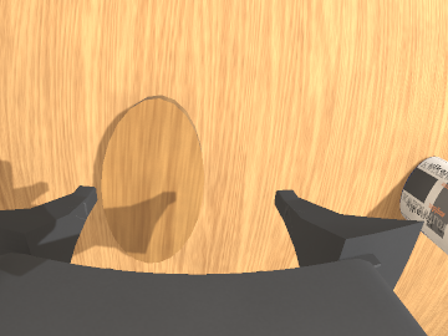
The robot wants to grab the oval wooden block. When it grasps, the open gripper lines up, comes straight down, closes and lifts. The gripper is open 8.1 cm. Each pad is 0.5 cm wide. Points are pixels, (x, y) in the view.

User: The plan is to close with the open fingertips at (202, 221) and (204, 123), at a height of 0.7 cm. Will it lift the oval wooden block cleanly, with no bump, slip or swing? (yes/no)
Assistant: no
